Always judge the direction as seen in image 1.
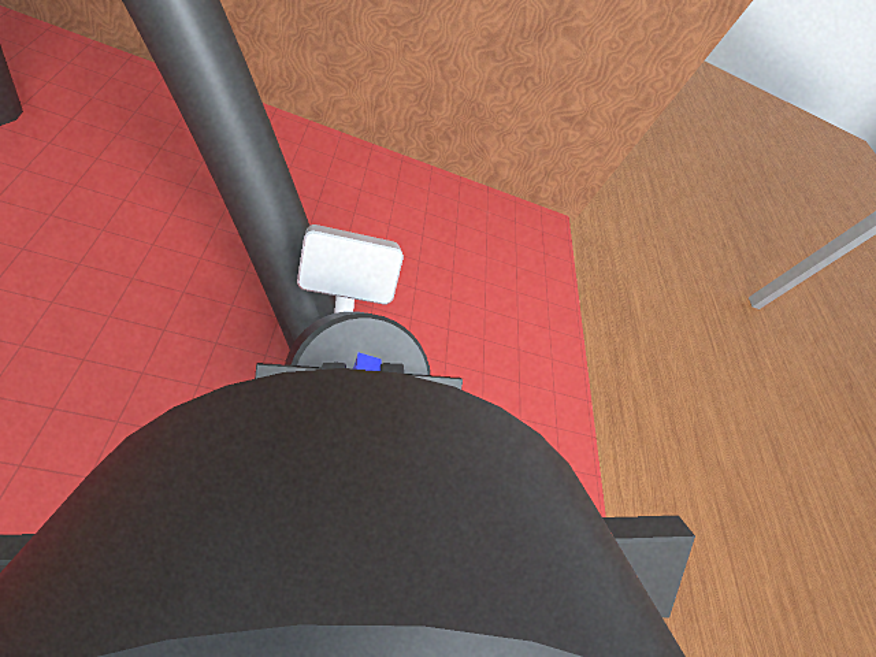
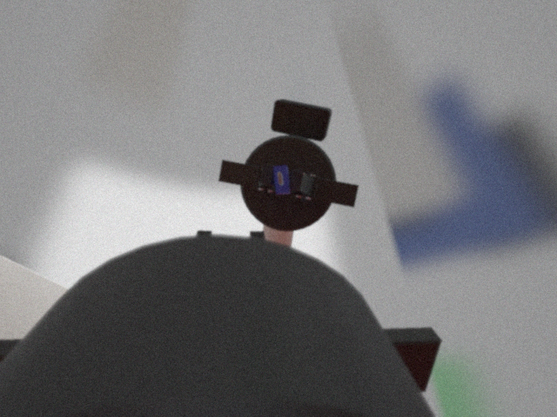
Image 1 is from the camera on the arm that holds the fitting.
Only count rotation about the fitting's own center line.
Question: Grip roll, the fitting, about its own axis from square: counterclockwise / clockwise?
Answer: Clockwise

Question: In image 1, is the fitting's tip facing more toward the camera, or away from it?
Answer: Away

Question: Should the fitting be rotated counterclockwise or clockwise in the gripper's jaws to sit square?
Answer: Counterclockwise
